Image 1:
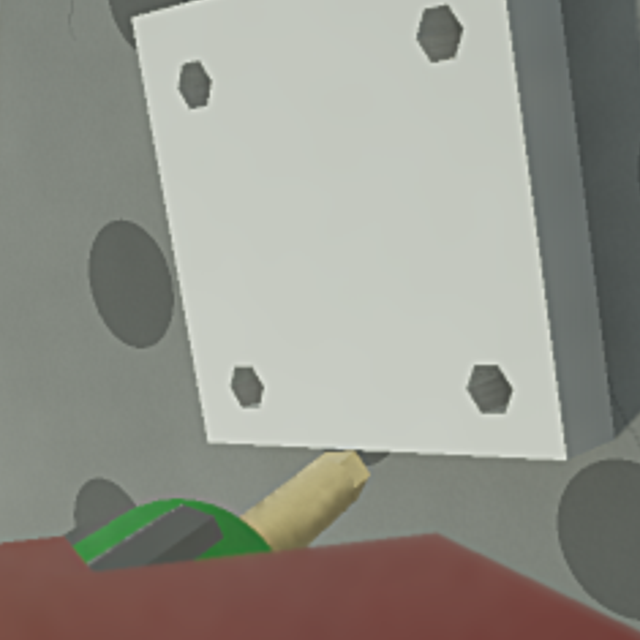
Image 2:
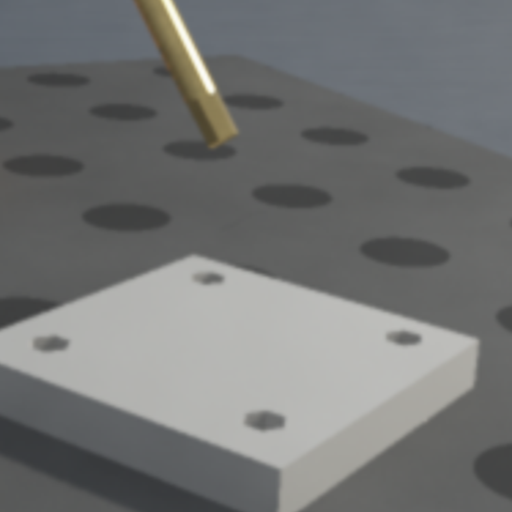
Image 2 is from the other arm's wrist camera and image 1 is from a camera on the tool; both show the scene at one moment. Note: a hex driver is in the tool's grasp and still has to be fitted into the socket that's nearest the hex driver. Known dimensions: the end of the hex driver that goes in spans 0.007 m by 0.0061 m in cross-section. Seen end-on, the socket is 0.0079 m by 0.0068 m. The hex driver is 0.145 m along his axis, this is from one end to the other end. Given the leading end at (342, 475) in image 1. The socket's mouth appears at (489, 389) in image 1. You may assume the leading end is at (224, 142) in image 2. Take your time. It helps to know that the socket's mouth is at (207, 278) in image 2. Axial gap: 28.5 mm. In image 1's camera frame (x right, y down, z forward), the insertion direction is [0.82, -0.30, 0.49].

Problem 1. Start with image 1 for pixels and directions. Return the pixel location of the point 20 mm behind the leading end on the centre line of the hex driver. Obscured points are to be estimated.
(306, 504)
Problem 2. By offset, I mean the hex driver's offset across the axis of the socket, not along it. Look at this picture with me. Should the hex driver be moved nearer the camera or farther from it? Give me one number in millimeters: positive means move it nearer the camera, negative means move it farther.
+1.0 mm
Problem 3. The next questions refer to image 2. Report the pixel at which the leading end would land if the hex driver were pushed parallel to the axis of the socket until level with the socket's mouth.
(217, 273)
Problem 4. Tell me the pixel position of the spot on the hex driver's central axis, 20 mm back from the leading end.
(179, 53)
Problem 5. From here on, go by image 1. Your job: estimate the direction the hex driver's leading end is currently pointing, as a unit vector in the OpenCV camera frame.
[0.41, -0.21, 0.89]
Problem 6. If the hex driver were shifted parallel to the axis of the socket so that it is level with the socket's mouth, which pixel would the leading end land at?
(493, 415)
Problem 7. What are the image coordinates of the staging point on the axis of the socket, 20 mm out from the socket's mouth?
(385, 429)
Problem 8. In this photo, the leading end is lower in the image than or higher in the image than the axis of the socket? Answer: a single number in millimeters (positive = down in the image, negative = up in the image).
+3.5
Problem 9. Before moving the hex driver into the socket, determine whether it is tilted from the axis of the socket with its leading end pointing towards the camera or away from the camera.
away
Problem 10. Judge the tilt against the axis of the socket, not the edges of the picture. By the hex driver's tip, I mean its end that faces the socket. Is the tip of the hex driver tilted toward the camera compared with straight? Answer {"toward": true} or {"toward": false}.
{"toward": false}
